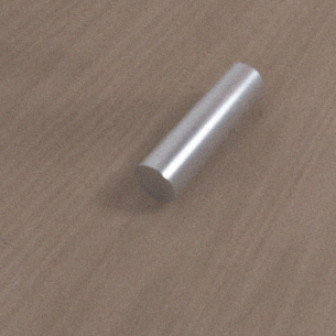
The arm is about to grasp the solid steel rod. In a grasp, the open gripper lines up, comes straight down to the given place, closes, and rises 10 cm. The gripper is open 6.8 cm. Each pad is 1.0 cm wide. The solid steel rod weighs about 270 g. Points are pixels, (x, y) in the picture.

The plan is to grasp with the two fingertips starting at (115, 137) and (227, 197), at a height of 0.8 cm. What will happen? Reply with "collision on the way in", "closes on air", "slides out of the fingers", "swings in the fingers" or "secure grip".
secure grip
